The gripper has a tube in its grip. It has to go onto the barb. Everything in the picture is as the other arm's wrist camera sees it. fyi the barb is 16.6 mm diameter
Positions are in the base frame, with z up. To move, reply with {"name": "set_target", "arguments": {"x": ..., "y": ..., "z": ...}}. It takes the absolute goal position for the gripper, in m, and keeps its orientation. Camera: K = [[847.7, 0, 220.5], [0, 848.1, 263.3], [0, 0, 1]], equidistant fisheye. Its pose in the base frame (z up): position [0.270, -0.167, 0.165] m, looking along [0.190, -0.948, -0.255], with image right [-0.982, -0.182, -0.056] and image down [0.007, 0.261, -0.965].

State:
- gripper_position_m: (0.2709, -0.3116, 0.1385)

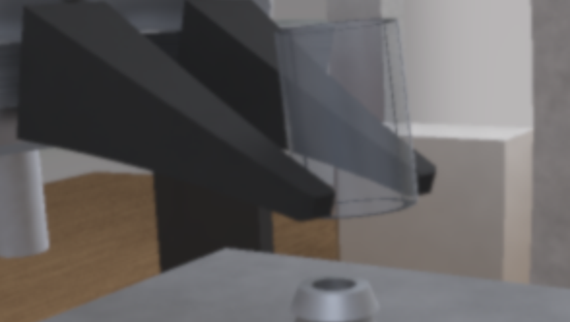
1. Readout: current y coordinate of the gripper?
-0.3116 m

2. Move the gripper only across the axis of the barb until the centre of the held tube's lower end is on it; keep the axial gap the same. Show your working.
Now at (0.2709, -0.3116, 0.1385)
Move by (0.0045, -0.0004, 0.0000)
x: 0.2709 + 0.0045 = 0.2754
y: -0.3116 - 0.0004 = -0.3120
z: 0.1385 + 0.0000 = 0.1385
Final answer: {"name": "set_target", "arguments": {"x": 0.2754, "y": -0.3120, "z": 0.1385}}
